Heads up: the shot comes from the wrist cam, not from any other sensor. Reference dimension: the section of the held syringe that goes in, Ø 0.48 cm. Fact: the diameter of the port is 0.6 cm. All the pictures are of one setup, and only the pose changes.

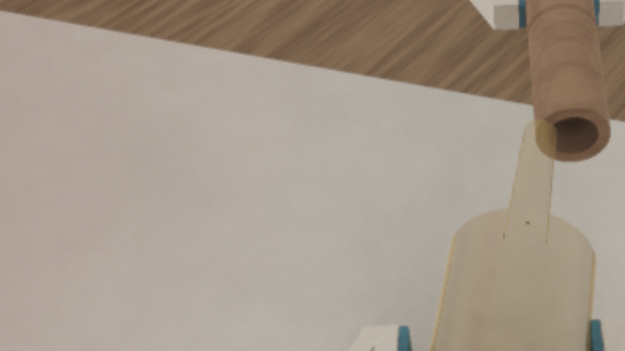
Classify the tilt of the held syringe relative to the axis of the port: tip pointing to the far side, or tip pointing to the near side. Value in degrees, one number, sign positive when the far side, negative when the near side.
4
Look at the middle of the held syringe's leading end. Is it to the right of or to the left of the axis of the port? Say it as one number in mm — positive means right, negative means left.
-3.8
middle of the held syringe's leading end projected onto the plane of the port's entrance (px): [540, 128]
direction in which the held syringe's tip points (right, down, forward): [0.12, -0.74, 0.66]

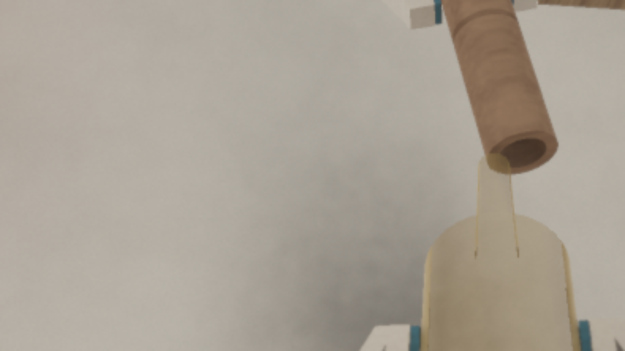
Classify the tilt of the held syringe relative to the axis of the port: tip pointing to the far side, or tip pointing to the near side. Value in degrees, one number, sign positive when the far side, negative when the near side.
26
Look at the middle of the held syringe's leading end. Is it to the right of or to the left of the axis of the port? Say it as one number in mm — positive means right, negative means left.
-3.8
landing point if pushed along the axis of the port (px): [491, 159]
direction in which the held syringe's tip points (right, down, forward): [-0.02, -0.62, 0.79]

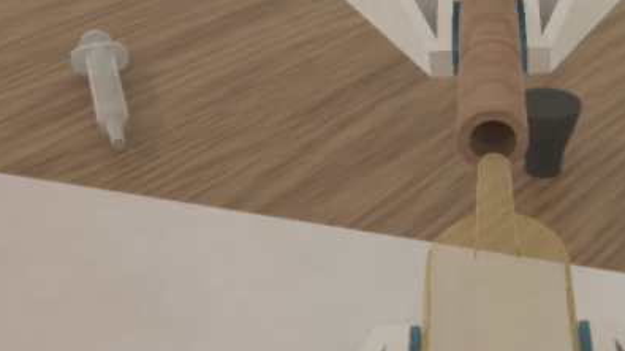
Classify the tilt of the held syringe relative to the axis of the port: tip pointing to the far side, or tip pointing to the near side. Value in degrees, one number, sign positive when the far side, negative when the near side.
0
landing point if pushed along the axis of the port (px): [492, 140]
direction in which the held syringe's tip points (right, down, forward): [-0.02, -0.62, 0.79]
